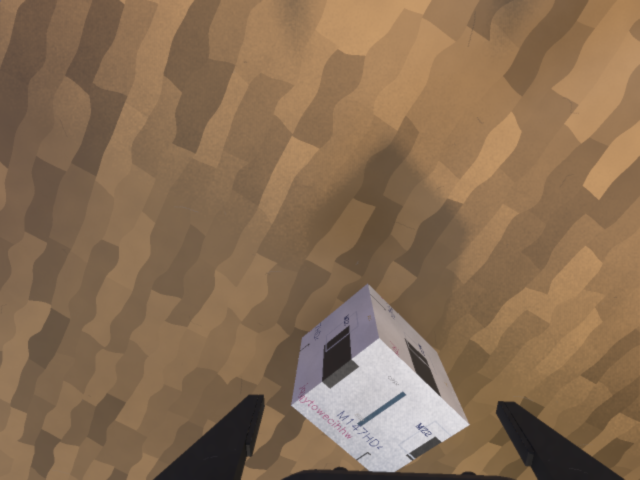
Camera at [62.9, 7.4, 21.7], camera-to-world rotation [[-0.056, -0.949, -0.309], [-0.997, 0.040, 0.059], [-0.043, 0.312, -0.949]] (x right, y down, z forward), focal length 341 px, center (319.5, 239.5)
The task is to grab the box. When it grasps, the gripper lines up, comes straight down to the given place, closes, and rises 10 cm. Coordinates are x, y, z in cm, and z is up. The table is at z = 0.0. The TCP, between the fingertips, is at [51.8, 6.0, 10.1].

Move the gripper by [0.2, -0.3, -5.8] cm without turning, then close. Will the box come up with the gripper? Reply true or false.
false

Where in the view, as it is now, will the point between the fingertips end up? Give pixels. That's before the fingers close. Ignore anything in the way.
[371, 324]

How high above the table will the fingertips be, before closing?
4.3 cm
